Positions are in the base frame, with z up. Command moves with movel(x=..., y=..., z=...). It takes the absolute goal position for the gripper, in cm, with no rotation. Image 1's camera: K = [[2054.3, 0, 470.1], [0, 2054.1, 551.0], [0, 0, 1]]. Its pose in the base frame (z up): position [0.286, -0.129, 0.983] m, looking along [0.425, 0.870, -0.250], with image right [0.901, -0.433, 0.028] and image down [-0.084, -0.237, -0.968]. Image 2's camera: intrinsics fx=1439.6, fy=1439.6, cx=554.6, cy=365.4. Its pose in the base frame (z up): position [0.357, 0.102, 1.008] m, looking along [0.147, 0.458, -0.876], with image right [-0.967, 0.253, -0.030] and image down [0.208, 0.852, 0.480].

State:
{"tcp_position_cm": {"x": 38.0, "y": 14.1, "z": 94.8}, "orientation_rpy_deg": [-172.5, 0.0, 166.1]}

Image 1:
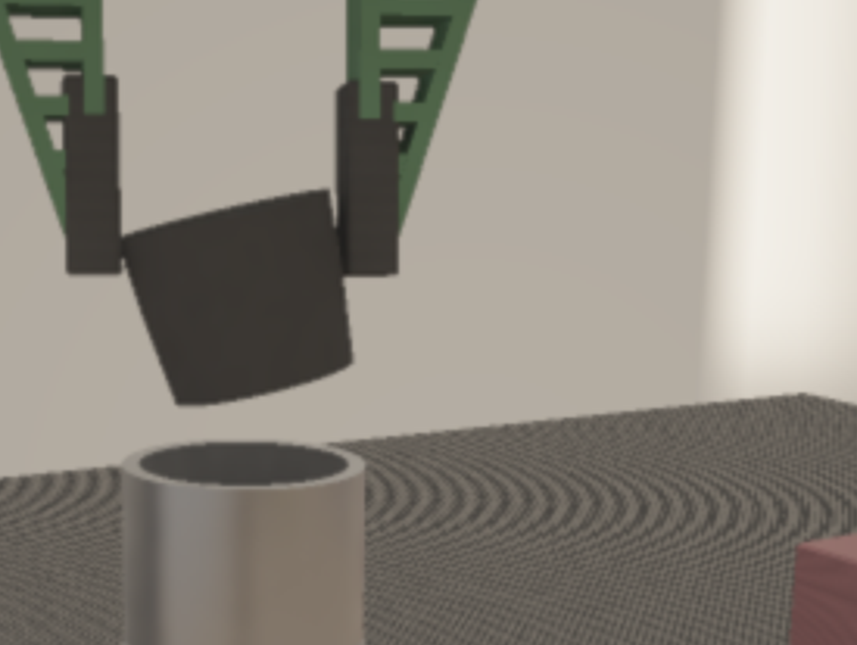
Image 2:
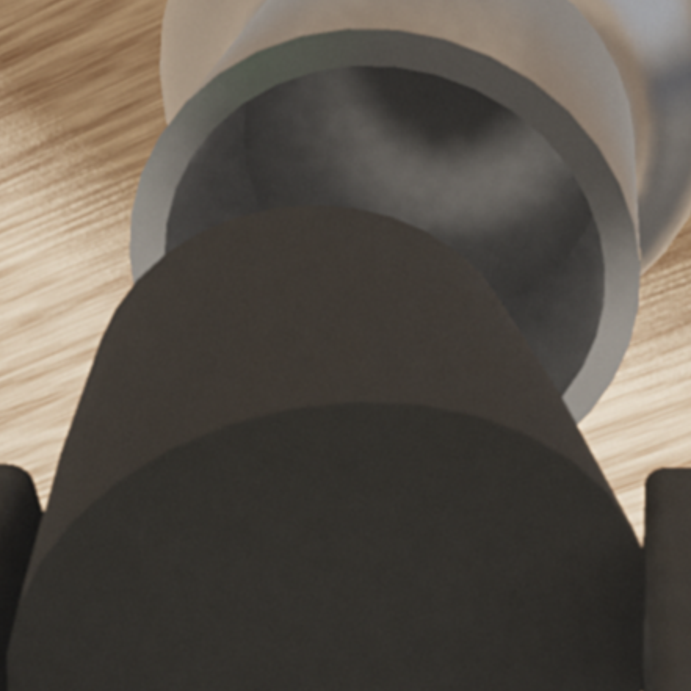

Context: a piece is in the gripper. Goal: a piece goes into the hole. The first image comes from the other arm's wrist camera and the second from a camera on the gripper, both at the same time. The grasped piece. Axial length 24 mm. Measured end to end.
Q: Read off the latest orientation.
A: [-172.5, 0.0, 166.1]
